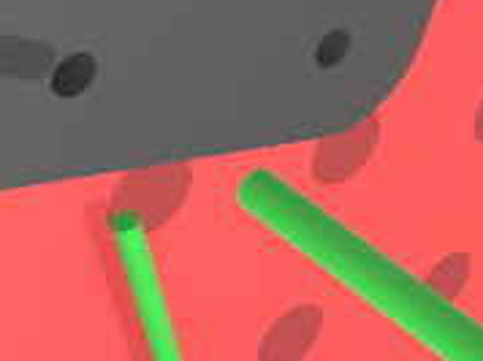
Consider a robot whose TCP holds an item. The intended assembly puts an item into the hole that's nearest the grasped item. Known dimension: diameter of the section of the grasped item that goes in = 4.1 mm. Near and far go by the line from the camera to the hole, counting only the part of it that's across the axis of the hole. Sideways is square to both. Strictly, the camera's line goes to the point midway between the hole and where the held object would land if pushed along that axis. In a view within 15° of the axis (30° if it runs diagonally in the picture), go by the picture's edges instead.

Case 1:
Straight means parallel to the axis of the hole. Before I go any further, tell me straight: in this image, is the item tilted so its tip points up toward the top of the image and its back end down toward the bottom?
No
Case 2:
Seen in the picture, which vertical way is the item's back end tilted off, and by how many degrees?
Up, 2°
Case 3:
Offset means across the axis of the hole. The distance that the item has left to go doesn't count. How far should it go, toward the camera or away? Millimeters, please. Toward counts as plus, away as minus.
+2.8 mm
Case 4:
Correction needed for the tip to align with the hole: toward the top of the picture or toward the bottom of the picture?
Down
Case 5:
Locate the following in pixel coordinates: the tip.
(254, 187)
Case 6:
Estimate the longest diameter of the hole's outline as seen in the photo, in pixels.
54 px
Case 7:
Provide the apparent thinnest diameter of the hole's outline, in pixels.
36 px
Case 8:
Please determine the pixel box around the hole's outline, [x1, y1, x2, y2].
[51, 52, 96, 98]
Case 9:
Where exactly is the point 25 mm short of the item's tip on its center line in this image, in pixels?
(444, 328)
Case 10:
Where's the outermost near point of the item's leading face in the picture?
(244, 178)
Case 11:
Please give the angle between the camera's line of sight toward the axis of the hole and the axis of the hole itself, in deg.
48°
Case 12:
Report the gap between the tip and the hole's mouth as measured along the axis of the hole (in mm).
22.9 mm
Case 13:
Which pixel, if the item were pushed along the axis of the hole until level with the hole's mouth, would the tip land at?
(106, 68)
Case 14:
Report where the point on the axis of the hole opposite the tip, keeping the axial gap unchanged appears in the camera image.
(223, 196)
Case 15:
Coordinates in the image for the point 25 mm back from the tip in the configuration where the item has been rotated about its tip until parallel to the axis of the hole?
(441, 337)
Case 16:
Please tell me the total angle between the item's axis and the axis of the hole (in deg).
2°
